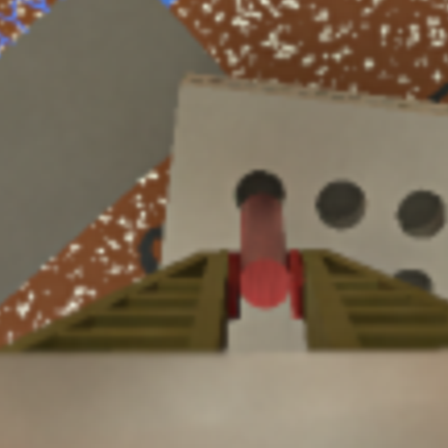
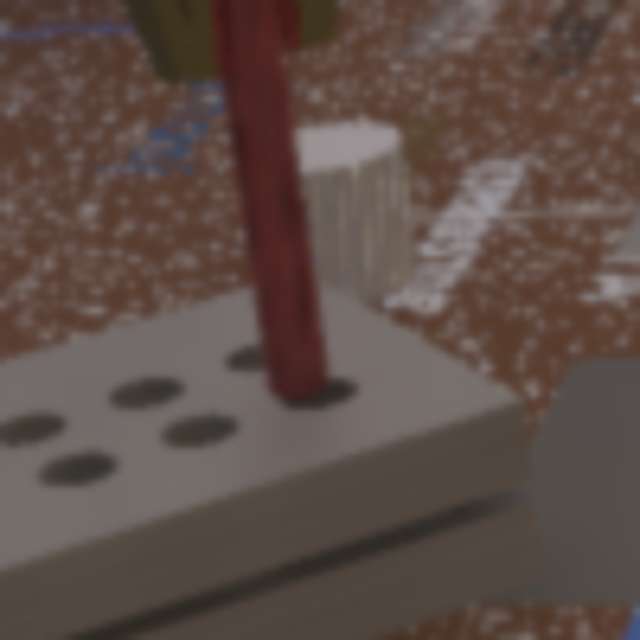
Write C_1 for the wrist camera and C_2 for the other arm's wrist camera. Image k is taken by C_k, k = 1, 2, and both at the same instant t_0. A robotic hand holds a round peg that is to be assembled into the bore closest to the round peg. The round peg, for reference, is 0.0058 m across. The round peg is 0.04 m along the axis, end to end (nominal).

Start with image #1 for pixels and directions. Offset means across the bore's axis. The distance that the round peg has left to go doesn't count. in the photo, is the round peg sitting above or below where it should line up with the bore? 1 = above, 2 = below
2
